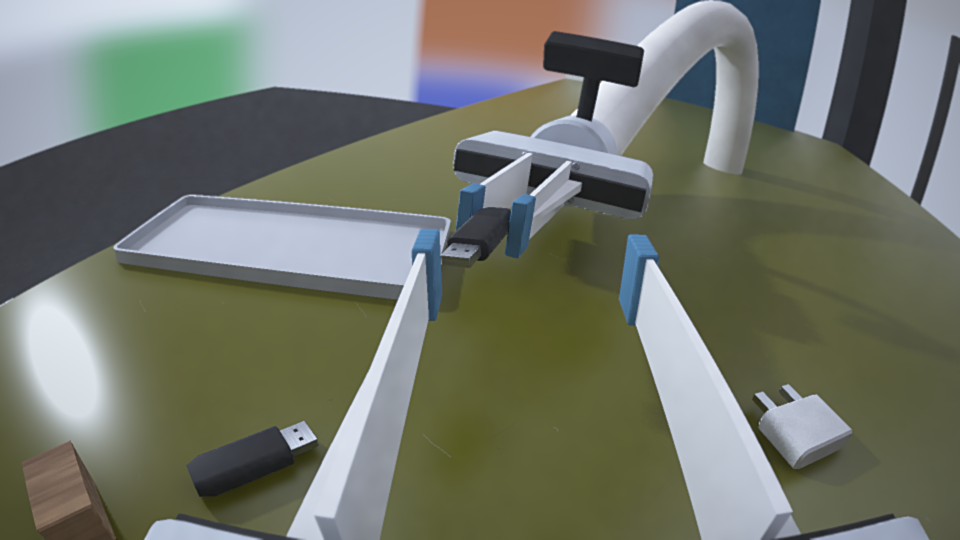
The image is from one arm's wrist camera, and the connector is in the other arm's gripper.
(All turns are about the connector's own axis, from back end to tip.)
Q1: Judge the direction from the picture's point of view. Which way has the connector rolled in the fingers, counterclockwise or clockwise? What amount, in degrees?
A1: counterclockwise, 9°
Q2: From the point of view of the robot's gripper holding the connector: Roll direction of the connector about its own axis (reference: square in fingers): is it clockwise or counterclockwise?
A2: clockwise
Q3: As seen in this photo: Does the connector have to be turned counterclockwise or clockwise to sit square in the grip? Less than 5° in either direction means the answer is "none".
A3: clockwise
